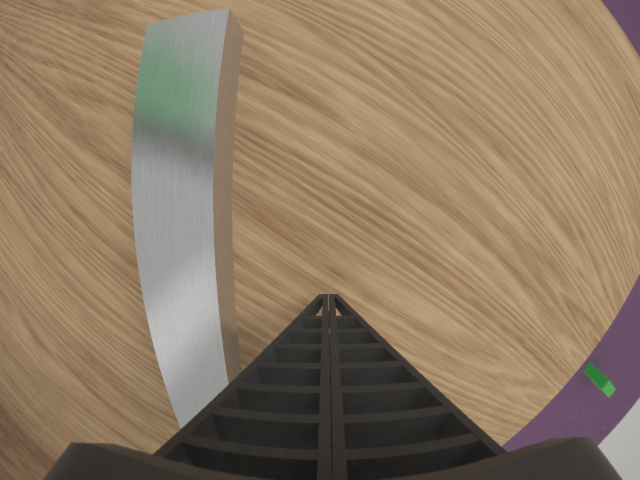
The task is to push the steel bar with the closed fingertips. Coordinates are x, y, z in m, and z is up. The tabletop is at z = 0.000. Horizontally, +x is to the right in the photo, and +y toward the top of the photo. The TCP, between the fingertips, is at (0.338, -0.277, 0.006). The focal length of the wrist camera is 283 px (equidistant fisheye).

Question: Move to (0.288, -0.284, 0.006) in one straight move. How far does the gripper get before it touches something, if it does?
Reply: About 0.035 m
